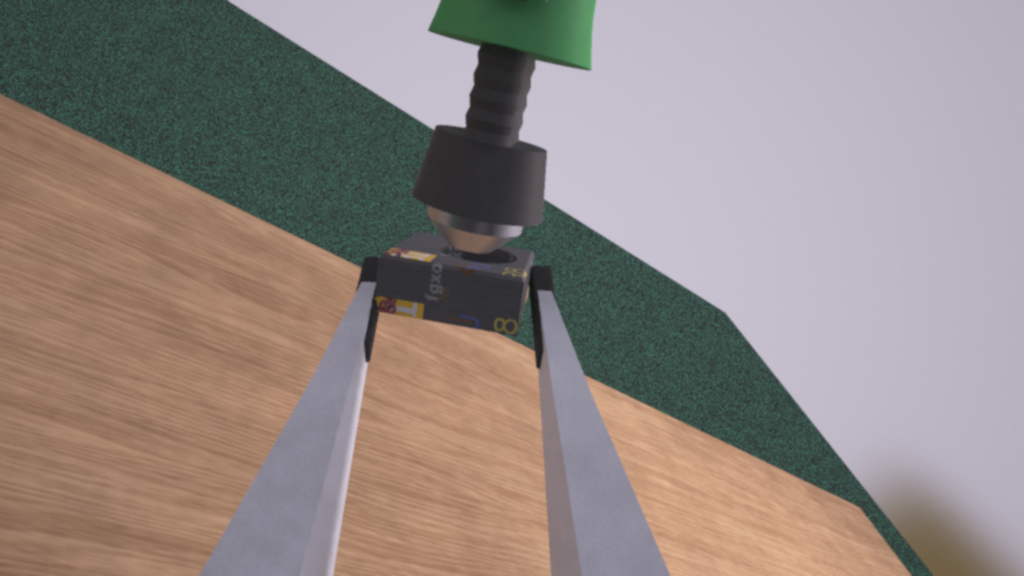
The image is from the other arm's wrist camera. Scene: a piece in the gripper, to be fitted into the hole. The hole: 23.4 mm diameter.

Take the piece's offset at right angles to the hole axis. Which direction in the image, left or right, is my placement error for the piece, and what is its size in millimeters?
Left, 2.5 mm
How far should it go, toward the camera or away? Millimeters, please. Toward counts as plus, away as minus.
-31.5 mm
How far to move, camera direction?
31.5 mm away from the camera.
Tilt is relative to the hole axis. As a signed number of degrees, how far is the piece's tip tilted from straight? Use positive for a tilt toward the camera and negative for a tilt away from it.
-3°
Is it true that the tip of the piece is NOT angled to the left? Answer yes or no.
no
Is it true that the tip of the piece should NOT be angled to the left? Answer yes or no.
yes
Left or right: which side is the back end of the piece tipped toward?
Right
